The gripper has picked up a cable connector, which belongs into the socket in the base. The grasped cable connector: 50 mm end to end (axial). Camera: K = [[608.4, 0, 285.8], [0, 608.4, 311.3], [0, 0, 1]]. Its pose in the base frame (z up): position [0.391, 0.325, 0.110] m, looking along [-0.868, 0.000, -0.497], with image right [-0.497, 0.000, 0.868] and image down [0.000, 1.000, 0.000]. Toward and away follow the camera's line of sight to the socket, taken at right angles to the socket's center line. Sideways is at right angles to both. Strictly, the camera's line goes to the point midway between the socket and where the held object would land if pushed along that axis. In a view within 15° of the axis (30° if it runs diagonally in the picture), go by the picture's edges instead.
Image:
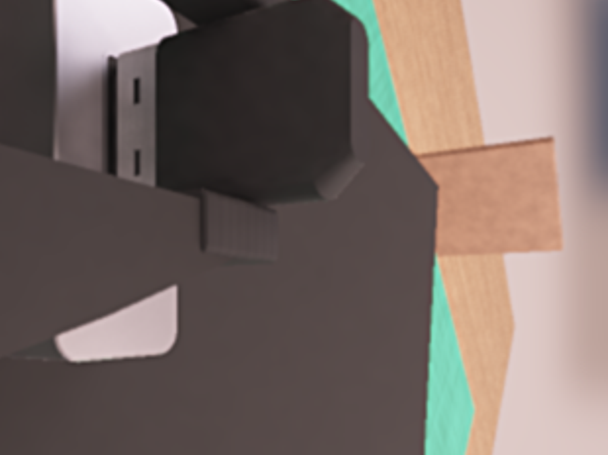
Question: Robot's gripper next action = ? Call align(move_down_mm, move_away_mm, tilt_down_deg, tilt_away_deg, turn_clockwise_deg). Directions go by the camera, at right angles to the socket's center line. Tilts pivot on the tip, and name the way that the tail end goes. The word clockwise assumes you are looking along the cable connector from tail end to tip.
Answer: align(0.0, -0.1, 0, 0, 0)
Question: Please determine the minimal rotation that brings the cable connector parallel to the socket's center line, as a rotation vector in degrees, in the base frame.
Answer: [0, 0, 0]
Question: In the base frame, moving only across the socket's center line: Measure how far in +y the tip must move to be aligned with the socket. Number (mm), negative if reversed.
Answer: 0.0
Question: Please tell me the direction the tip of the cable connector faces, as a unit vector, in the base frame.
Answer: [0.00, 0.00, -1.00]
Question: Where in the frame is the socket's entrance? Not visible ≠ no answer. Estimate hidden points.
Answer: (121,137)
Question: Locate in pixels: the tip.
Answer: (130,135)
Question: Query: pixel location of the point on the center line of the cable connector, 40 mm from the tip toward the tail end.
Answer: (306,101)
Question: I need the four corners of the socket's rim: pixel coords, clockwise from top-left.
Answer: (106,52), (134,66), (134,218), (106,212)
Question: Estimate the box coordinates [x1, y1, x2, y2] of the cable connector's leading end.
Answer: [117, 50, 144, 216]
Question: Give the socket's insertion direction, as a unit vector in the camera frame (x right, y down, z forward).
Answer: [-0.87, 0.00, 0.50]
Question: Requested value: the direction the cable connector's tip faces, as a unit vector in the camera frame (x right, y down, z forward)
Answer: [-0.87, 0.00, 0.50]
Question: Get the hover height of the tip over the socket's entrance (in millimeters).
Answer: 2.6 mm
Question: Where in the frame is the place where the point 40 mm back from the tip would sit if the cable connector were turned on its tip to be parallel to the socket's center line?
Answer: (306,101)
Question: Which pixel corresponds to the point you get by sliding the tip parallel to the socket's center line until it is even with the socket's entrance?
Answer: (121,137)
